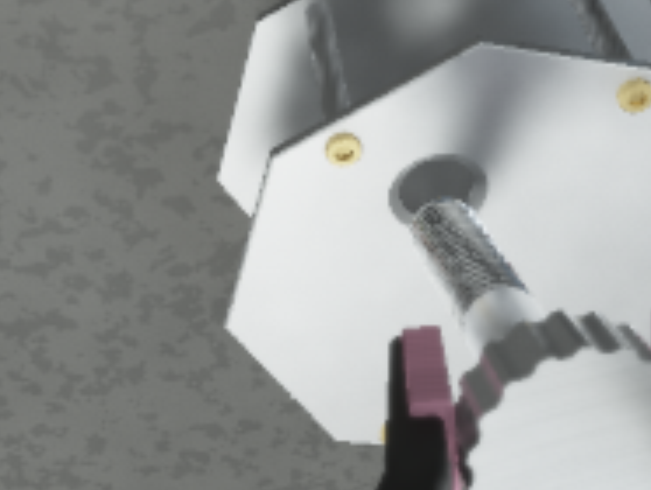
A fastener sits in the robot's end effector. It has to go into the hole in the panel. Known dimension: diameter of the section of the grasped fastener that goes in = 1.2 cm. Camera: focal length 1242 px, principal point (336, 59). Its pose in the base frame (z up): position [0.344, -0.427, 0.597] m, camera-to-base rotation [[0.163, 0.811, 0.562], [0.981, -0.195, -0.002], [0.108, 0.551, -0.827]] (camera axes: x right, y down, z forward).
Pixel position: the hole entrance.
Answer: (438, 193)

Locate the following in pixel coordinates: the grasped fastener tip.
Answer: (442, 228)

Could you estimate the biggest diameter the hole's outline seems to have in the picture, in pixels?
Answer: 78

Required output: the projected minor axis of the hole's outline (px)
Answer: 58

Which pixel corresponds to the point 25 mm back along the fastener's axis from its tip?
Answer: (482, 292)

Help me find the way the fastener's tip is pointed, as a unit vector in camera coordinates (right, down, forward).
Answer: [-0.16, -0.26, 0.95]

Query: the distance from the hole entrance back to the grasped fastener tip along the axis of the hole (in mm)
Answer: 2.8

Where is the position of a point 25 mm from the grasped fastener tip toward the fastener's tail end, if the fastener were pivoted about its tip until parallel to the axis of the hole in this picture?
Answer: (471, 336)

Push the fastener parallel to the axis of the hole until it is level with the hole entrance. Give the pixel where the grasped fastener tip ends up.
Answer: (439, 217)

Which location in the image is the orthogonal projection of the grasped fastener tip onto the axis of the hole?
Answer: (441, 204)

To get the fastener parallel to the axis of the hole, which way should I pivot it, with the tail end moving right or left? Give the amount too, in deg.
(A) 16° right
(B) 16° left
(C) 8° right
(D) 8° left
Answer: D

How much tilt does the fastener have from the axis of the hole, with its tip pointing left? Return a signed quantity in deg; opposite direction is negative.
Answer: +8

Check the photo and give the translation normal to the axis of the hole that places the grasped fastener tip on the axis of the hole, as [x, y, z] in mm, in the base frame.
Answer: [-5.4, 0.4, 0.0]

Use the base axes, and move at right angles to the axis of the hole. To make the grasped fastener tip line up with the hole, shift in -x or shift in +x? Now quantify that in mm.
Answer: 5.4 mm -x

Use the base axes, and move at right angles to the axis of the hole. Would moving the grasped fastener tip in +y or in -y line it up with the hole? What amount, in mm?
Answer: 0.4 mm +y

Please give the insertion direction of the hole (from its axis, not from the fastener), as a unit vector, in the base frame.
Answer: [0.00, 0.00, -1.00]

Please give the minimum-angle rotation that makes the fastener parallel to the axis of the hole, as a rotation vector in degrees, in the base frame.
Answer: [6, 18, 0]

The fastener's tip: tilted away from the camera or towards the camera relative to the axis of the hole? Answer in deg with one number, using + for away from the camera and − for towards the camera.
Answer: +17

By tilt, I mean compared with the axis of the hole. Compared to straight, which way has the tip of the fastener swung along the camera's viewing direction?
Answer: Away from the camera

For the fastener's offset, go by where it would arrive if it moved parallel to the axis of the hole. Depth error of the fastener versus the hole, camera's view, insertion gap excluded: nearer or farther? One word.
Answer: farther

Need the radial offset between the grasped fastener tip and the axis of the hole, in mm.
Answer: 5.4
